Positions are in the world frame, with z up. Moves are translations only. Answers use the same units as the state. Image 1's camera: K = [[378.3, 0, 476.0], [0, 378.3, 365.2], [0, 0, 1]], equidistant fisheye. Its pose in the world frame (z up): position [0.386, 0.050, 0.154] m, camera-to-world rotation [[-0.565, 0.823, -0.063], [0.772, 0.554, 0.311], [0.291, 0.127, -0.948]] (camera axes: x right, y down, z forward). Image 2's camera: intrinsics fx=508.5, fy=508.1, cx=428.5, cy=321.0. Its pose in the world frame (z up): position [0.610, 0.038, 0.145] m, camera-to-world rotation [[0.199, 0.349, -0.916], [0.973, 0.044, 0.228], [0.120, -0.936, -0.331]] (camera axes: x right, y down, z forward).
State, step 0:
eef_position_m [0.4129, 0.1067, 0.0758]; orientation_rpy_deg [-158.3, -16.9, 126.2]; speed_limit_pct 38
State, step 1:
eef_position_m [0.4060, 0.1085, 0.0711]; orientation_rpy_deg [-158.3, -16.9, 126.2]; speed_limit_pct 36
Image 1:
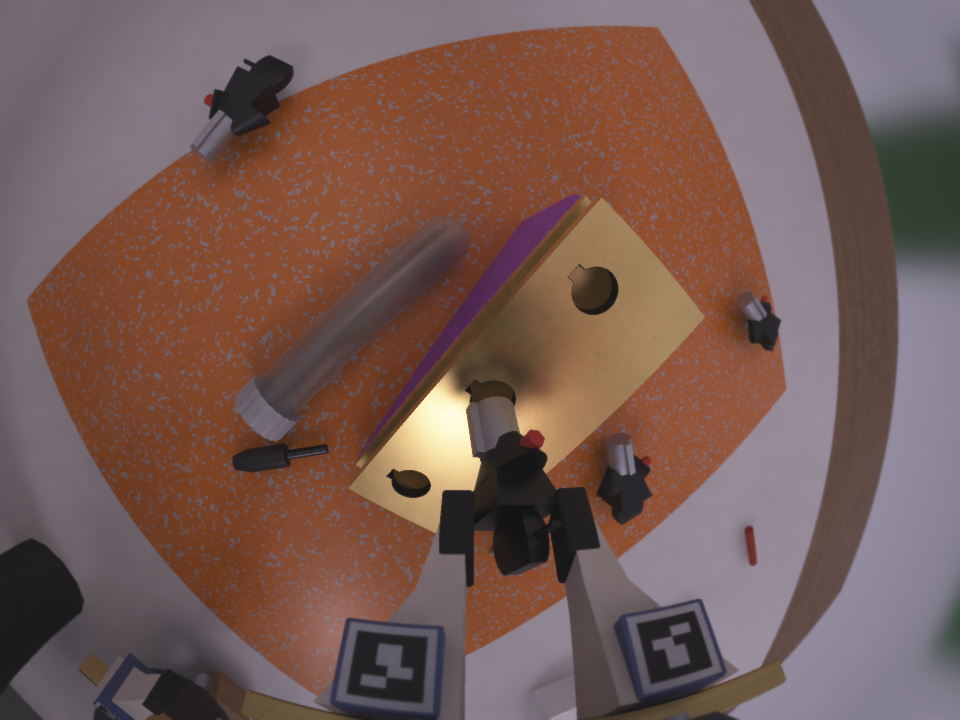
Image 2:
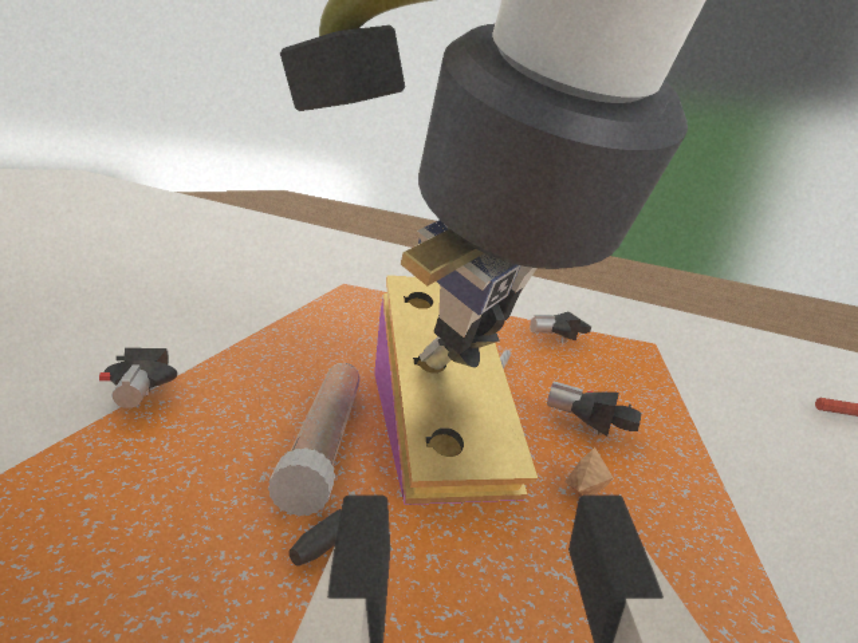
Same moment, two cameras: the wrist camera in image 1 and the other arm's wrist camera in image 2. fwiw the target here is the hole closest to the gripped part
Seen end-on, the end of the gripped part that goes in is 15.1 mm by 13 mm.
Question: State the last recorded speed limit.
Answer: 36%
